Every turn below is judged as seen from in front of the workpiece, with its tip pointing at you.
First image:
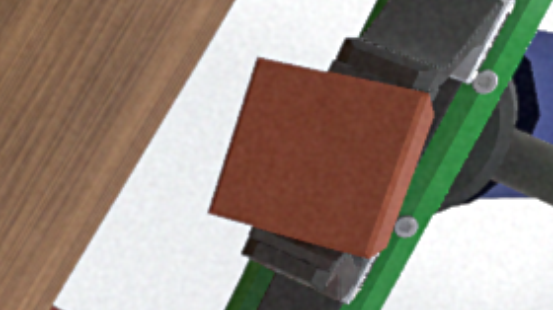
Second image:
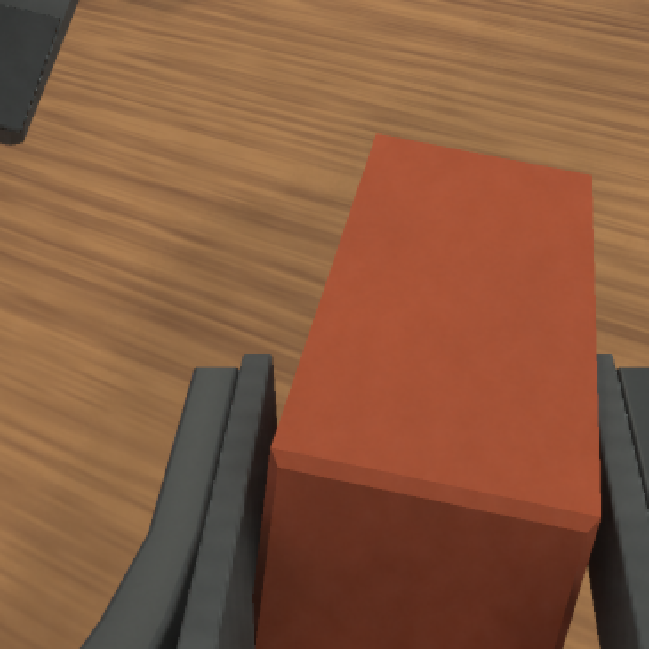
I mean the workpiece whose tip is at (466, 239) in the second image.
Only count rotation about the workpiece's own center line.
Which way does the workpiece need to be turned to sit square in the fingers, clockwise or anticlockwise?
Clockwise
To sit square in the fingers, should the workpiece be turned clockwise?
Yes
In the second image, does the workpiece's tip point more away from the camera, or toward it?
Away
